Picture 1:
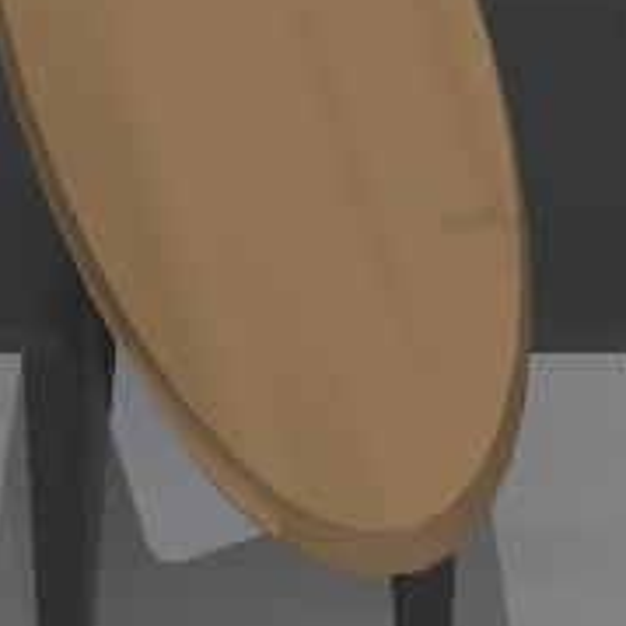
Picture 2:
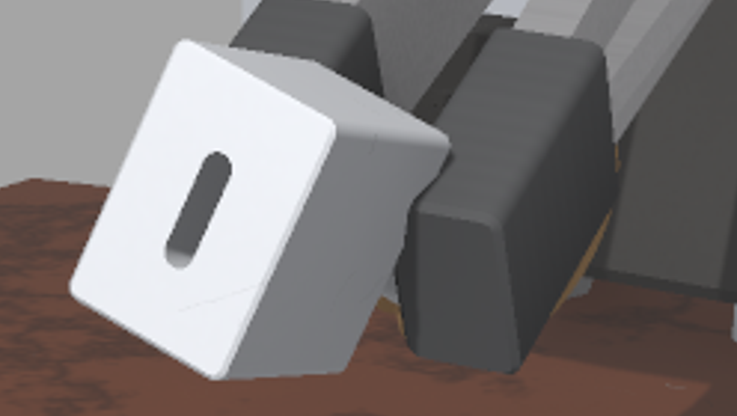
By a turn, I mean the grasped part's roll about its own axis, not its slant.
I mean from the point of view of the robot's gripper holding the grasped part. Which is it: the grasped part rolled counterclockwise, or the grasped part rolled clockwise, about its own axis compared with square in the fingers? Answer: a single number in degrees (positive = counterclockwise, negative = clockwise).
18

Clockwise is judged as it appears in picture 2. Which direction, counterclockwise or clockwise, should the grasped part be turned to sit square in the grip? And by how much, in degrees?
18 degrees counterclockwise

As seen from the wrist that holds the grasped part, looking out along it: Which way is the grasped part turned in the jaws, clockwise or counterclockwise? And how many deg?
18 degrees counterclockwise
